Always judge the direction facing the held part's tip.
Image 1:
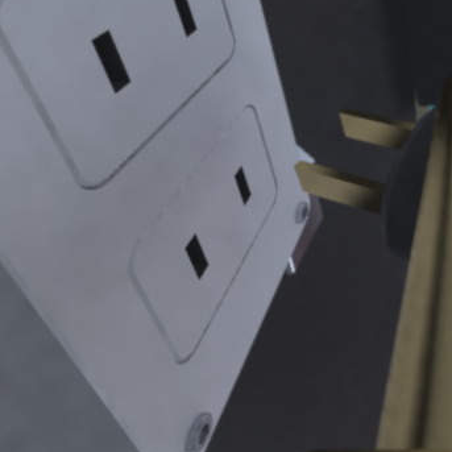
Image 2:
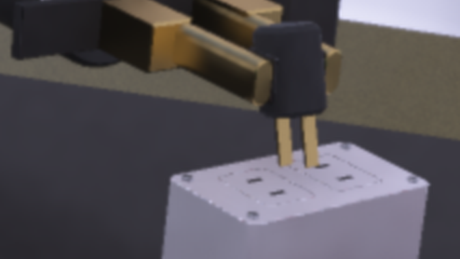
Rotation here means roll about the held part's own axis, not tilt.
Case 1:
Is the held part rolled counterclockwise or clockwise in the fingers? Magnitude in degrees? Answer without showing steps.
Clockwise, 5°
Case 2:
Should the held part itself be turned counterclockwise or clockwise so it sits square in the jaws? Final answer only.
Counterclockwise
